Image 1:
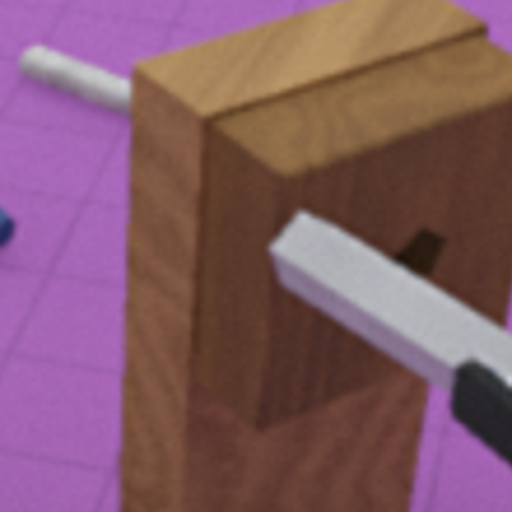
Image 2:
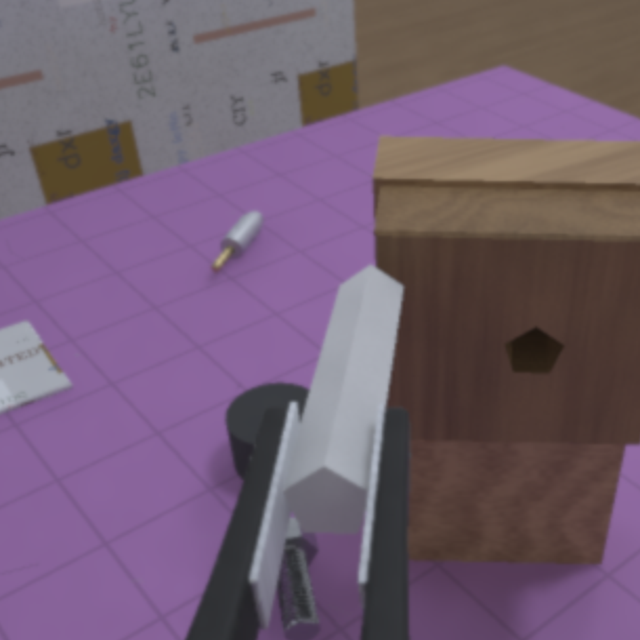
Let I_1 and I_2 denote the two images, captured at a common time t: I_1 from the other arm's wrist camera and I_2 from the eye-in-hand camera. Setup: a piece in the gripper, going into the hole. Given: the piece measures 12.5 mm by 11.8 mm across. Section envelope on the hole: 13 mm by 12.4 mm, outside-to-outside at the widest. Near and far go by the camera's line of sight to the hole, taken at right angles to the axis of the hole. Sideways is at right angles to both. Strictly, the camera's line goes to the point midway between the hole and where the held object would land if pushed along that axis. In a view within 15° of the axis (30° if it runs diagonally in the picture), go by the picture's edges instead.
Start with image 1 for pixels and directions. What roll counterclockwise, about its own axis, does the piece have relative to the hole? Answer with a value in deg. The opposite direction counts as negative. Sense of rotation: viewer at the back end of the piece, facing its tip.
1

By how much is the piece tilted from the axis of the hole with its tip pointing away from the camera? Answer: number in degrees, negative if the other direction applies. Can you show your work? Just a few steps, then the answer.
If it were straight, the piece would be seen about 51° from end-on
It's seen about 46° from end-on
Its back end leans 51 - 46 = 5° towards the camera, so its tip points away from the camera
=> 5

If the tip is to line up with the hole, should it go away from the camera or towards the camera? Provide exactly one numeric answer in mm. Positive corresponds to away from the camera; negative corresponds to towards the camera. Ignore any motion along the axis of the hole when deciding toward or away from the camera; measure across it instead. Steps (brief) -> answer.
Image 1: tip at x=300, y=247, hole at x=418, y=258
Image 2: tip at x=372, y=295, hole at x=533, y=352
Let g be the gap along the axis, d the offset away from image 1's camera, and s the offset downward in image 1
s ≈ 10.6 mm
In image 1 it looks -16.3 mm out along the axis: 0.81 g + 0.59 d - 0.01 s = -16.3
In image 2 it looks -30.3 mm across the axis (right is positive): 0.6 d - 0.8 s = -30.3
Solving: g = 6.5 mm, d = -36.4 mm
=> 36.4

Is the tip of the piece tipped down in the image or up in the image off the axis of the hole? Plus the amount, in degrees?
4° down
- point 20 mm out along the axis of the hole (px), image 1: x=493, y=313
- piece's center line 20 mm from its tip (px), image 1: x=378, y=297
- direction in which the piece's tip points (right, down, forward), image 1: [-0.55, -0.46, 0.70]
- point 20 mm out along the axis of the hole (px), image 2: x=539, y=412
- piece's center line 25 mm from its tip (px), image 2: x=358, y=360
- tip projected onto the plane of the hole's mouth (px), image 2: x=374, y=277
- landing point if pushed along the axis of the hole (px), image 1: x=276, y=229

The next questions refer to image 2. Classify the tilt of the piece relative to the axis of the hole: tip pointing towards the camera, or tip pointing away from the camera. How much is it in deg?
6° away

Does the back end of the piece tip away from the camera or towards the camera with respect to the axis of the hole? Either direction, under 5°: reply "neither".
towards
